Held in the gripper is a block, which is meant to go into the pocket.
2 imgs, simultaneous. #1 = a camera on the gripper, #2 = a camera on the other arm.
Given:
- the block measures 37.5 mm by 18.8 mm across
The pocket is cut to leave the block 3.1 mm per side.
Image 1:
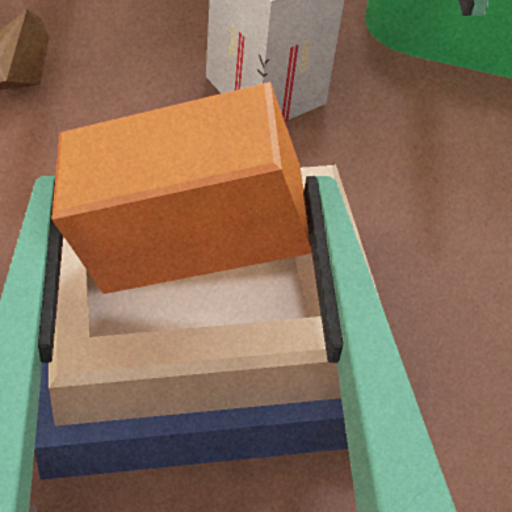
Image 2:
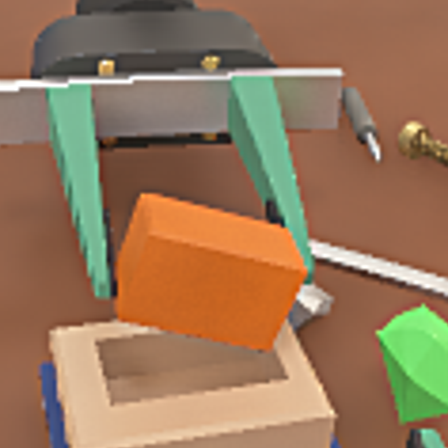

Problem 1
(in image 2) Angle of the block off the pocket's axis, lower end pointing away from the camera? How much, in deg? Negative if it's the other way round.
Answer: -4
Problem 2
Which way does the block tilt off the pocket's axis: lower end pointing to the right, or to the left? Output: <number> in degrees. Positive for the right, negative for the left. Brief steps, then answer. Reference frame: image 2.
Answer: Lower end at x=189, y=315
20 mm back along its center line: x=218, y=245
If it were straight, that would be at x=190, y=244
The difference has a component of 27.9 px to the right
At about 4.43 px/mm, that's 27.9 / 4.43 = 6.3 mm
Its tail end leans asin(6.3 / 20) = 18° that way, so its lower end points to the left
Answer: -18
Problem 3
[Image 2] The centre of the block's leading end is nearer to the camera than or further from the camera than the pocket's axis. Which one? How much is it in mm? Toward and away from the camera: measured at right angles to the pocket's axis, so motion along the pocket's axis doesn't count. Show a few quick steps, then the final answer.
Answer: Image 2: lower end at x=189, y=315, pocket at x=189, y=359
Image 1: lower end at x=204, y=233, pocket at x=201, y=269
Let g be the gap along the axis, d the offset away from image 2's camera, and s the offset to the right in image 2
s ≈ -0.4 mm
In image 2 it looks 10.4 mm out along the axis: 0.77 g + 0.64 d = 10.4
In image 1 it looks 6.5 mm out along the axis: 0.59 g - 0.8 d + 0.05 s = 6.5
Solving: g = 12.6 mm, d = 1.1 mm
Answer: 1.1 mm further
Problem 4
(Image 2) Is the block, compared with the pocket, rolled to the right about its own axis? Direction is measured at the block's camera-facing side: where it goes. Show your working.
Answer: Across its lower end, its midline runs from x=117, y=300 to x=257, y=330
Matched to the pocket, that would run from x=118, y=305 to x=255, y=325
So it's rolled about 6° to the left
Answer: No
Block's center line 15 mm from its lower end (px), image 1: x=179, y=182
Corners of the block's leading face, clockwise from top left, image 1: x=113, y=215, x=297, y=175, x=308, y=252, x=110, y=291
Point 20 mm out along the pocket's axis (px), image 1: x=204, y=201
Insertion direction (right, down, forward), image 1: [0.00, 0.71, 0.70]
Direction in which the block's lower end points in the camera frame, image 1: [0.32, 0.65, 0.69]
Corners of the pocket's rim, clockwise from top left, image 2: x=94, y=340, x=260, y=318, x=289, y=379, x=110, y=405
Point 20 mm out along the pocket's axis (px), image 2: x=191, y=293
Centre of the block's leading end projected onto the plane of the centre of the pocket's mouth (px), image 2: x=188, y=356
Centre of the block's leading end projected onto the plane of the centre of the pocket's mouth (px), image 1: x=202, y=274
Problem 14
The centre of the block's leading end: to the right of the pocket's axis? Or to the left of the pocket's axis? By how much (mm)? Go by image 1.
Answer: 0.3 mm right
